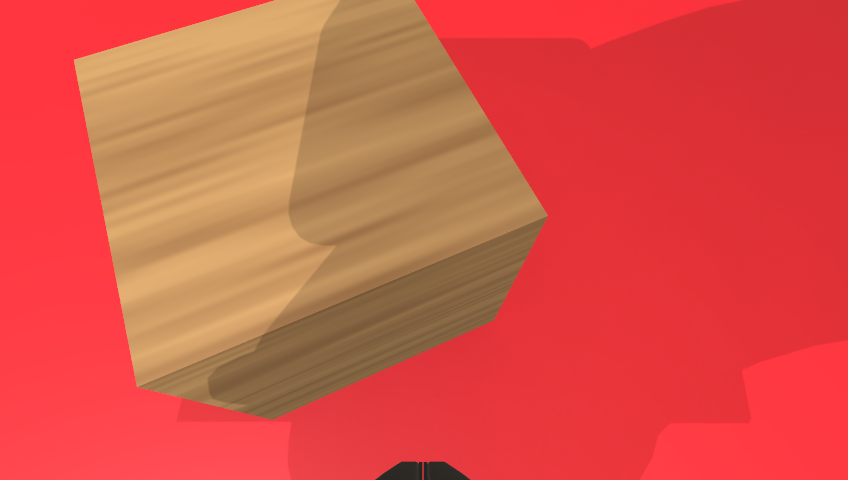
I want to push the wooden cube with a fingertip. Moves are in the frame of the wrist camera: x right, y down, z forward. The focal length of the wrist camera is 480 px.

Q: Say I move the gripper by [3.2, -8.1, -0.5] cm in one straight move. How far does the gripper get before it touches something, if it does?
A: About 3.6 cm
